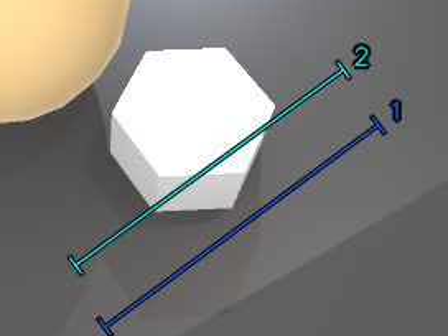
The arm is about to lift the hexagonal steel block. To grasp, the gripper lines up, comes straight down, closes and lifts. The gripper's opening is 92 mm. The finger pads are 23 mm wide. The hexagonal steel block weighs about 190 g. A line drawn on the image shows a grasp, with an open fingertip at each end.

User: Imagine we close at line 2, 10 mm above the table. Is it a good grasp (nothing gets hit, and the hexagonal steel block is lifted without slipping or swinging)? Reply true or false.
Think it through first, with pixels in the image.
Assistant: Open fingertips: [75, 265] and [343, 69]
Way in: clear.
The fingers overlap it by 12 mm from their tips.
Width at the pads: 36 mm
Once gripped, the pads press on it head-on.
Weight: about 190 g
Center of mass: [189, 129], 10 mm horizontally from the middle of where it's gripped
The pads can hold that.
Answer: true
